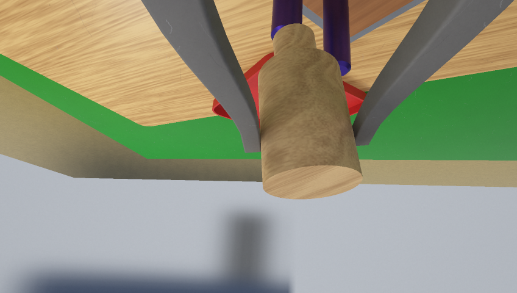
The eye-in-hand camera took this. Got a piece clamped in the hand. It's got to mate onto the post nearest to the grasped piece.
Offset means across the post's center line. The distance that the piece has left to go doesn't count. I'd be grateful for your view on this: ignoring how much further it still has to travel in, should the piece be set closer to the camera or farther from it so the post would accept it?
farther
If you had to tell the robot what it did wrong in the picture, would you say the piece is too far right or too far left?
I'd say it's too far right.
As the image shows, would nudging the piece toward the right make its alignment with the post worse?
Yes
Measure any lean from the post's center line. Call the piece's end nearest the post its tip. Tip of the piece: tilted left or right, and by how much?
Left by 6.5°
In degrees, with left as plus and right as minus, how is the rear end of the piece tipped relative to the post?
-6.5°
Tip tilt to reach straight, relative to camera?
6.7° toward the camera.
